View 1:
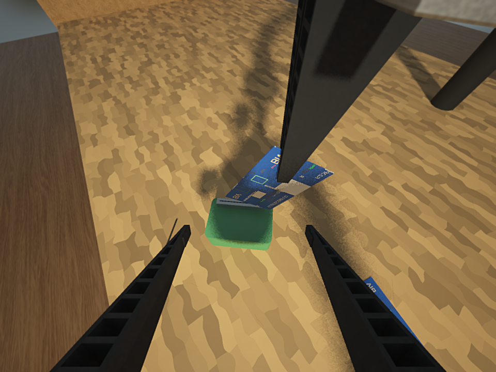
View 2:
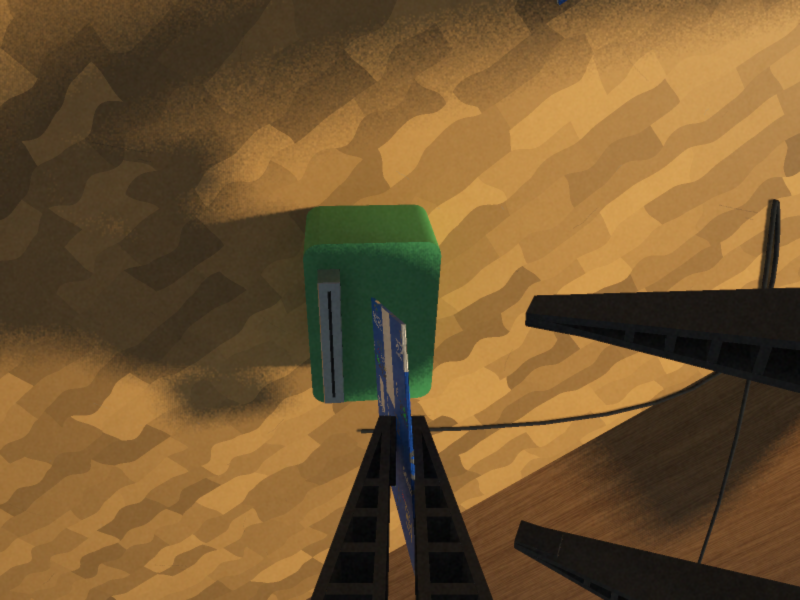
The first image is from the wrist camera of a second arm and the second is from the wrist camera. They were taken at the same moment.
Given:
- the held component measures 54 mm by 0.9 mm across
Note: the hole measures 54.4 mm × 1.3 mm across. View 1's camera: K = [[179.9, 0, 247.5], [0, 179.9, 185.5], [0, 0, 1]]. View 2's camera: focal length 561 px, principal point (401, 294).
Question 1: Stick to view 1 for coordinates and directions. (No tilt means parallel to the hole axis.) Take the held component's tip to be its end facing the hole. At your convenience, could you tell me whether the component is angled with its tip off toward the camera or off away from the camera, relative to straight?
Away
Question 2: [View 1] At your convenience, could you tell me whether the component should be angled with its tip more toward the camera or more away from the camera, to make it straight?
Toward
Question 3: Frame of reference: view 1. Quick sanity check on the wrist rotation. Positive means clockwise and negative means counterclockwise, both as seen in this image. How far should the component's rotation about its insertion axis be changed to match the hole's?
2°
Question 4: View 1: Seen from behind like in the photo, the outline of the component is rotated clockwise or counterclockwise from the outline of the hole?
counterclockwise
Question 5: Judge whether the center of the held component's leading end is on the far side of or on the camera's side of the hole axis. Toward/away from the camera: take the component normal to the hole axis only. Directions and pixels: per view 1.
camera's side
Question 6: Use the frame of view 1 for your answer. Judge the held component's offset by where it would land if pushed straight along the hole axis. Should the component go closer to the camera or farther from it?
Farther
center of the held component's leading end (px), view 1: (248, 203)
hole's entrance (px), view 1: (240, 202)
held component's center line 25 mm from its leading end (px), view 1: (261, 194)
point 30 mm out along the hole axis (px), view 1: (239, 190)
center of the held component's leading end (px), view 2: (377, 373)
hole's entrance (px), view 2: (331, 347)
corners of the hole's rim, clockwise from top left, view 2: (327, 293), (330, 293), (335, 395), (332, 395)
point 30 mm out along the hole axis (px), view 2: (332, 397)
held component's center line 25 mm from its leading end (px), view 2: (383, 389)
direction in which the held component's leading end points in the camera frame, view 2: [-0.12, -0.06, 0.99]
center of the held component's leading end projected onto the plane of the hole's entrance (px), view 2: (371, 321)
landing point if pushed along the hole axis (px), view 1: (249, 215)
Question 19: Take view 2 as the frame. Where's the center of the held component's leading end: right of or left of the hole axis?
right
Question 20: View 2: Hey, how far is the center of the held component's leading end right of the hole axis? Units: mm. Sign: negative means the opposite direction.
+16.6
